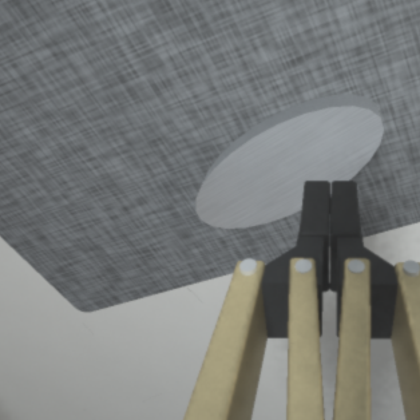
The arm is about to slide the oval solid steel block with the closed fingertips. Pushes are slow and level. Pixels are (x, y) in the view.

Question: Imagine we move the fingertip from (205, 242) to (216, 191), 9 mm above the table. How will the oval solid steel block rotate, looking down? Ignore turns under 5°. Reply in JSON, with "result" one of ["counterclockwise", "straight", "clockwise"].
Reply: {"result": "clockwise"}
